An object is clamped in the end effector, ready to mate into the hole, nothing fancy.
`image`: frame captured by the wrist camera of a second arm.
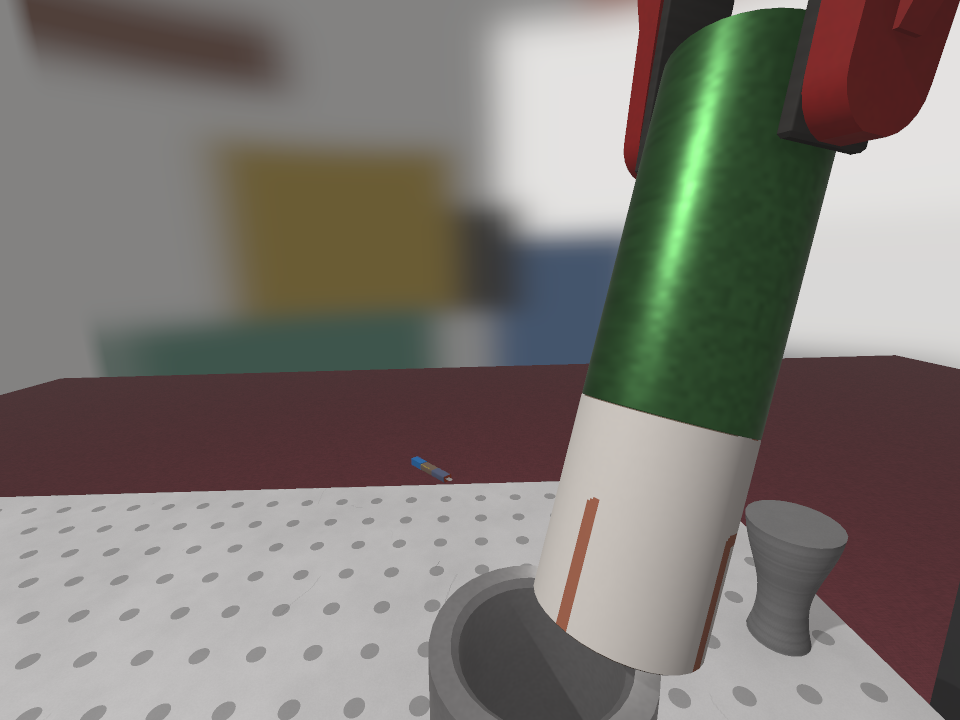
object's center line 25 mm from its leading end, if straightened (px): x=627, y=428
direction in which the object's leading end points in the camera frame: [-0.24, 0.97, 0.01]
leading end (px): x=613, y=614
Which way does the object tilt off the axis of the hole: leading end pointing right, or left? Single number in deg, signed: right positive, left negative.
-11
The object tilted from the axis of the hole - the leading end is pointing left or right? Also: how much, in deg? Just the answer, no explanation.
11° left
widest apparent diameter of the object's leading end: 188 px
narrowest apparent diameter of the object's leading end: 77 px
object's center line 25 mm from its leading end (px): x=662, y=423
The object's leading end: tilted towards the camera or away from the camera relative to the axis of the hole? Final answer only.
towards
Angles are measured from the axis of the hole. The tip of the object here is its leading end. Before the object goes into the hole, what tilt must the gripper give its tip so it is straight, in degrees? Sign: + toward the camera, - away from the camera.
-15°
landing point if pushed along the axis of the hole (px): x=611, y=647
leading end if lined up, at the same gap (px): x=541, y=607
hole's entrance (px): x=540, y=640
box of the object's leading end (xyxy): [533, 568, 703, 678]
